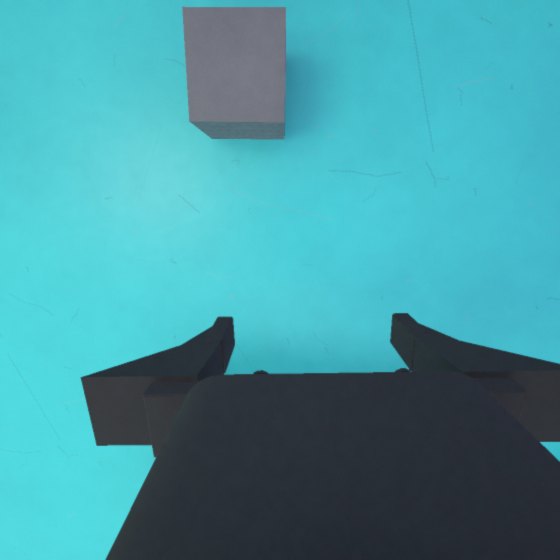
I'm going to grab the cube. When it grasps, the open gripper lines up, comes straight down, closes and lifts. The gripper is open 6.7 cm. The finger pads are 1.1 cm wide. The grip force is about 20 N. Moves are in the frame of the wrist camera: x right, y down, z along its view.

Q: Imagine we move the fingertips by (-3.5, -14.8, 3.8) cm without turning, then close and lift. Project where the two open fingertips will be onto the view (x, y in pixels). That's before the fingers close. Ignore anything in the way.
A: (181, 54) and (301, 49)

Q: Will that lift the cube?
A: Yes.

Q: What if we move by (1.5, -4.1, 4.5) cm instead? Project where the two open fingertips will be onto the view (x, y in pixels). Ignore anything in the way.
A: (272, 247) and (388, 244)

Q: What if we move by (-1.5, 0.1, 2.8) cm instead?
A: (214, 324) and (342, 322)

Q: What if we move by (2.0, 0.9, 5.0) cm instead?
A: (280, 331) and (393, 329)

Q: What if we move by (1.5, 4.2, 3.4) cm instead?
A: (271, 397) and (395, 395)

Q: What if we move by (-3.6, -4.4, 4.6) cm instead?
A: (185, 242) and (299, 239)

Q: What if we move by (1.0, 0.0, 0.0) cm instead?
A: (256, 331) and (413, 328)

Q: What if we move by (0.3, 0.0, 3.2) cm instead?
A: (249, 321) and (374, 318)

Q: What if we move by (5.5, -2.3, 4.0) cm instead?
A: (342, 278) and (462, 275)
